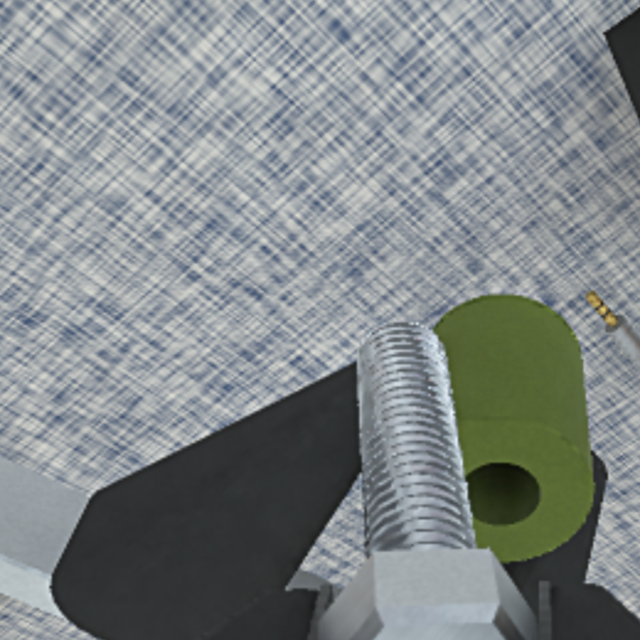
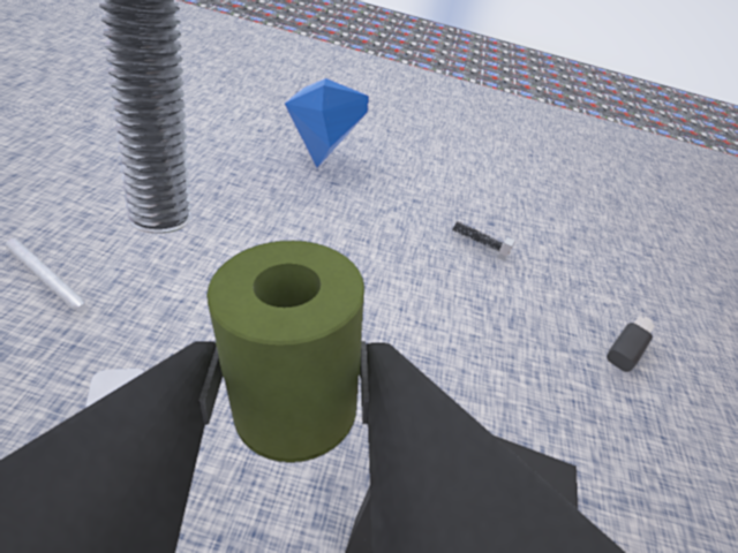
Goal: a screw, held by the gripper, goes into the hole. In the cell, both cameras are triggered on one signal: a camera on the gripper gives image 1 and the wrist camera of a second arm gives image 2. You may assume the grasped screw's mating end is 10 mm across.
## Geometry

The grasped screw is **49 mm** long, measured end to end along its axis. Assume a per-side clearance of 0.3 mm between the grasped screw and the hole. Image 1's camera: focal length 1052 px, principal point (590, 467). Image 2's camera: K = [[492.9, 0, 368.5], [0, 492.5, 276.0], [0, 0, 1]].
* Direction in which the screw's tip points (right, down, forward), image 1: [-0.19, -0.60, 0.78]
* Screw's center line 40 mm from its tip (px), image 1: (426, 604)
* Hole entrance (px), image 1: (500, 494)
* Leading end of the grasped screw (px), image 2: (160, 219)

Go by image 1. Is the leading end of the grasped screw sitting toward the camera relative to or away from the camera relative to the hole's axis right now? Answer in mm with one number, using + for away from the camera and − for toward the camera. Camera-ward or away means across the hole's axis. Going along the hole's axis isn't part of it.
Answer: -21.4

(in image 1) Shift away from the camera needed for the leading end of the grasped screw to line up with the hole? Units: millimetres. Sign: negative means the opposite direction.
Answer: +21.4
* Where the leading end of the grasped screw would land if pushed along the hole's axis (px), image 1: (404, 341)
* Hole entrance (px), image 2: (287, 284)

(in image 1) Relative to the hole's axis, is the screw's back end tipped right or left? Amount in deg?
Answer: Right, 7.9°
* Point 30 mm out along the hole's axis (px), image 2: (273, 91)
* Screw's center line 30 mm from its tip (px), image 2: (141, 23)
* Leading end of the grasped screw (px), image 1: (401, 356)
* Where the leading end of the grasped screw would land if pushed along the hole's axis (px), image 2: (164, 235)
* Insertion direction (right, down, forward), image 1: [-0.05, -0.60, 0.79]
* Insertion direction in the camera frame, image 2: [-0.05, 0.76, 0.65]

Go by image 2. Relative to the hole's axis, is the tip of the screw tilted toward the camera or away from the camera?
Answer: Toward

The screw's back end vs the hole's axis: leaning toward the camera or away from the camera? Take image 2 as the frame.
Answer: Away

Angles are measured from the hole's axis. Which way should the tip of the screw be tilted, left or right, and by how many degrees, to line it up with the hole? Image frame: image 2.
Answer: Right, 7.5 degrees

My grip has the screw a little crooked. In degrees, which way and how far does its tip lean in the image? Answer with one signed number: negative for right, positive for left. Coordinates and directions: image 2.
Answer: 7.5°
